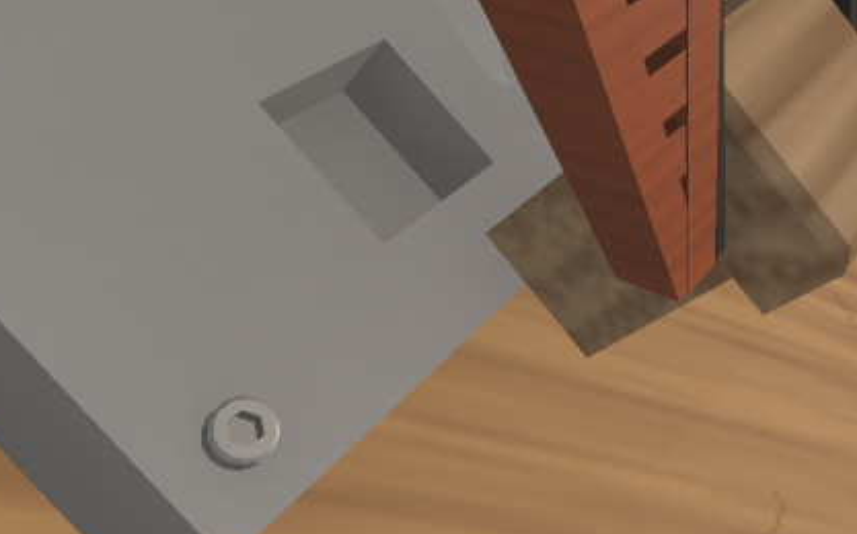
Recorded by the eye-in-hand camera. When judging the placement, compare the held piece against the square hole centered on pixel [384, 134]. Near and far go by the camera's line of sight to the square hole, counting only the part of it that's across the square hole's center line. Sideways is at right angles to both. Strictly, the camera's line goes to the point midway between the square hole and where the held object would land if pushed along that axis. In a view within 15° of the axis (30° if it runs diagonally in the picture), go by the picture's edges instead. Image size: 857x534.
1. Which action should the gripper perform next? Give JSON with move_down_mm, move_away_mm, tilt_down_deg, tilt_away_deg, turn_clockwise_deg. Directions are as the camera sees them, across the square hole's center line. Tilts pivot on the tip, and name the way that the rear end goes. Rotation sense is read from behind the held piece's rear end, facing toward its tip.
{"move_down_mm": -18.6, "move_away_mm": -4.0, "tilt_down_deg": -2, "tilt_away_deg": 5, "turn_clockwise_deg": -1}

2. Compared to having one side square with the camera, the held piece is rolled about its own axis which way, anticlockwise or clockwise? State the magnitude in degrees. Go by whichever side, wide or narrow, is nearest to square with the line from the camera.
anticlockwise, 7°

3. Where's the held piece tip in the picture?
[581, 255]

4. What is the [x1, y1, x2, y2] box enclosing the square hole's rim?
[257, 38, 494, 243]

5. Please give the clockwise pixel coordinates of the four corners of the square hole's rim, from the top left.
[257, 102], [384, 38], [494, 162], [384, 243]

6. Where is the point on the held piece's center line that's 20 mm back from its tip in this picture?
[727, 158]

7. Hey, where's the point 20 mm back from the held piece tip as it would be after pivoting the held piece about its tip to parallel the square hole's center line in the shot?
[728, 139]

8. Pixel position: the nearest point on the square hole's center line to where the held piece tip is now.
[399, 118]

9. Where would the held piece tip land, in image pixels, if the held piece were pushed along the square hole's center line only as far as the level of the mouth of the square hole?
[564, 267]
